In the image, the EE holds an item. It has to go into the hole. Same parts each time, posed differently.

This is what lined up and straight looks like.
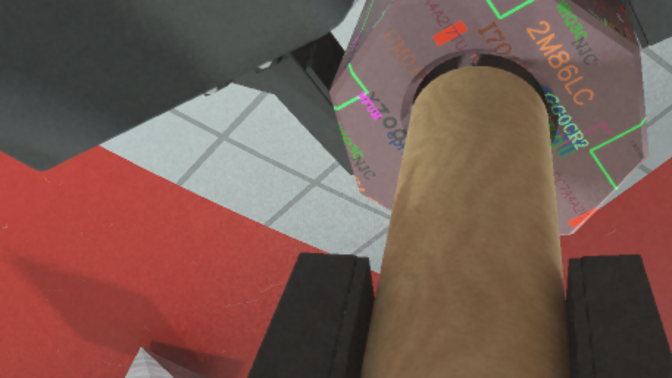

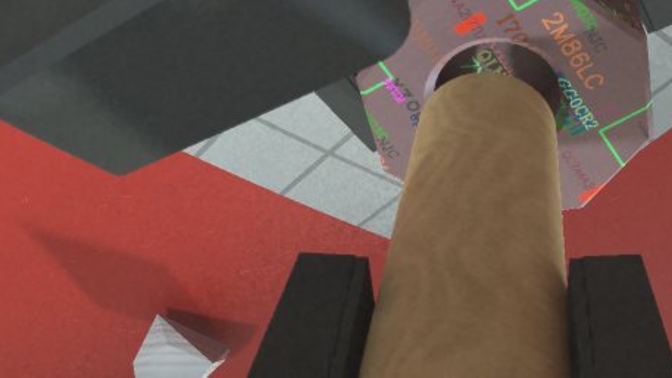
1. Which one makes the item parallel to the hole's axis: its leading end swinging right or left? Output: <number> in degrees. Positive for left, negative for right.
1

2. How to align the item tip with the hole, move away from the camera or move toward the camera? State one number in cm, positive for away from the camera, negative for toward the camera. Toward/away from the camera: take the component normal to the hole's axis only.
0.2

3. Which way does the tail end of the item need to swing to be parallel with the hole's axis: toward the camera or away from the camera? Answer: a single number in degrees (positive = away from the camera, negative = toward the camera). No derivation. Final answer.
5

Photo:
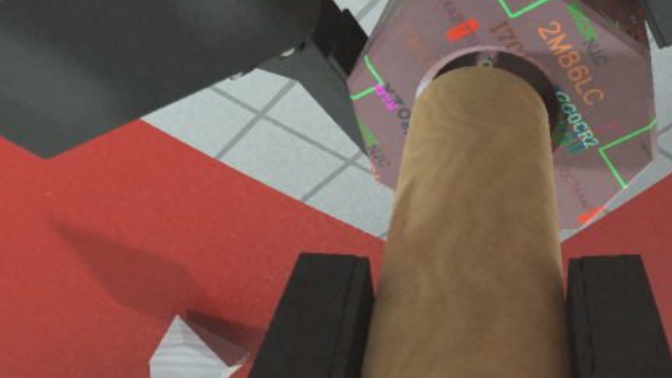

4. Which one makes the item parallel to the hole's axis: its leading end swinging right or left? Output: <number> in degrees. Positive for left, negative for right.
-4

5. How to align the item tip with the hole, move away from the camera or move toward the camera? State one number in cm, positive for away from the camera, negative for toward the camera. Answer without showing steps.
0.1

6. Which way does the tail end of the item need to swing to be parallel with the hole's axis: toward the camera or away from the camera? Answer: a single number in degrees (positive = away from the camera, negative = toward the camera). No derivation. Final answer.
2

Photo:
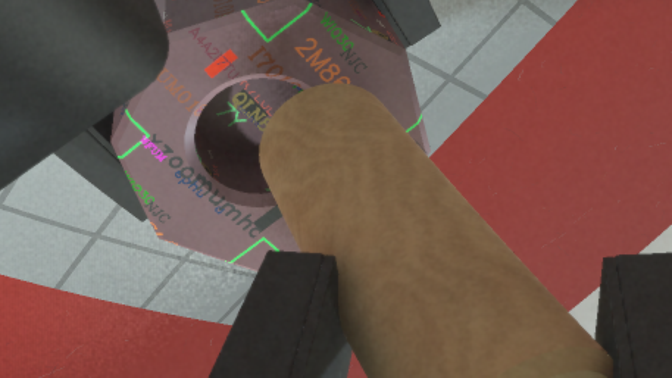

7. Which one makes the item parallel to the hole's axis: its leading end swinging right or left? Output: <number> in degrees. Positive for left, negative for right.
-8

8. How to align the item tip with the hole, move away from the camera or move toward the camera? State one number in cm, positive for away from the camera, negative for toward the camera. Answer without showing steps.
0.0

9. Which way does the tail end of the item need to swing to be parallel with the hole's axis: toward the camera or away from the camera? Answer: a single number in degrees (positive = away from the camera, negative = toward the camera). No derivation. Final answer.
0

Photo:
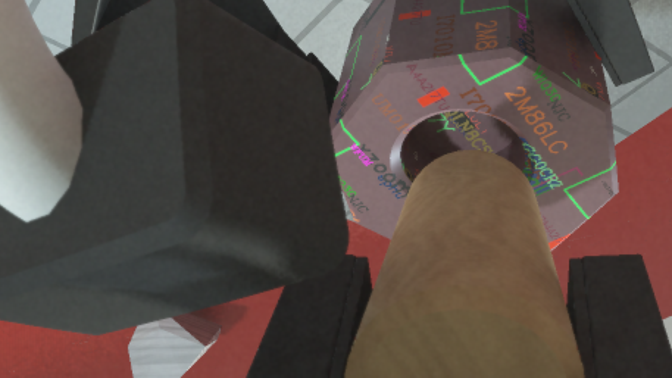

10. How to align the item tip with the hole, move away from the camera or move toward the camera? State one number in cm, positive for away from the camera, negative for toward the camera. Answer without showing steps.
-0.2

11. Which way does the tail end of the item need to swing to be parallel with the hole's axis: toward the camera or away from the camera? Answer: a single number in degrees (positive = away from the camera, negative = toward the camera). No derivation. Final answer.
30

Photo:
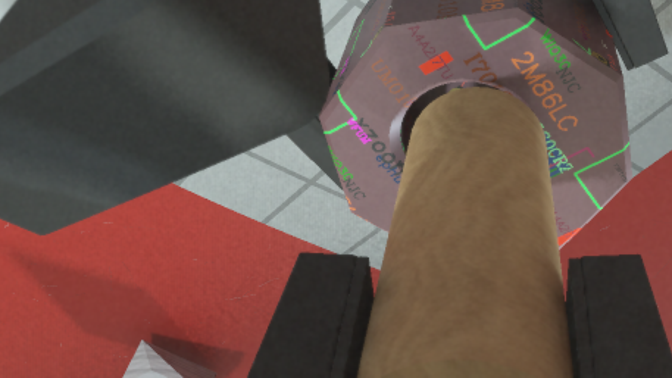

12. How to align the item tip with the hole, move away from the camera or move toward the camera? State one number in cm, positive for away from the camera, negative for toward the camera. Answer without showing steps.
0.1

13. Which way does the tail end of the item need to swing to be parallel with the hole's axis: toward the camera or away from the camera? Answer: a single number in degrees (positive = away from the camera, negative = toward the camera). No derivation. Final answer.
8

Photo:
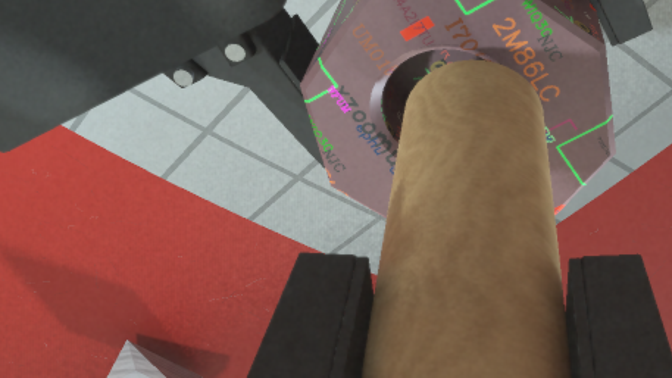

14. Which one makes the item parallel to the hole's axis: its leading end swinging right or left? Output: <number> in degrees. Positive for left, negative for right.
-1

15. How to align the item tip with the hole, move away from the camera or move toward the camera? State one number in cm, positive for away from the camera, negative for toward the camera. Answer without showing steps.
0.2

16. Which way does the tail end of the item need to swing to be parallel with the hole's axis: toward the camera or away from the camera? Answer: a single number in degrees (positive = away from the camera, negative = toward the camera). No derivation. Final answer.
-2

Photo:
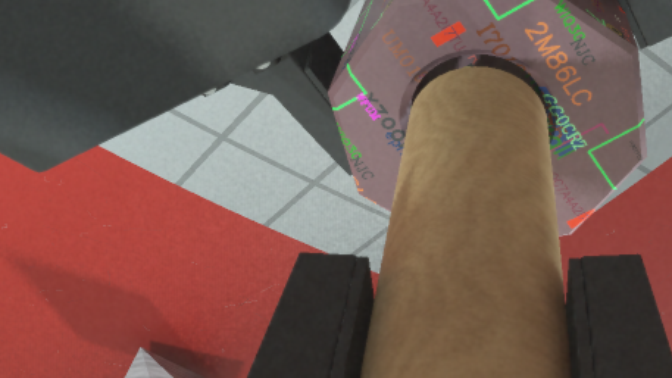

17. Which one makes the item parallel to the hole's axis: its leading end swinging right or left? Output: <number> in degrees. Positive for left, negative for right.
0

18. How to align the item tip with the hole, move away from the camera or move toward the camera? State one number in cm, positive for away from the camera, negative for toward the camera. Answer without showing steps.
0.0

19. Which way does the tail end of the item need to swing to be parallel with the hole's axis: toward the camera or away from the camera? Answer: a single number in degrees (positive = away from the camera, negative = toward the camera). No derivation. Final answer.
0
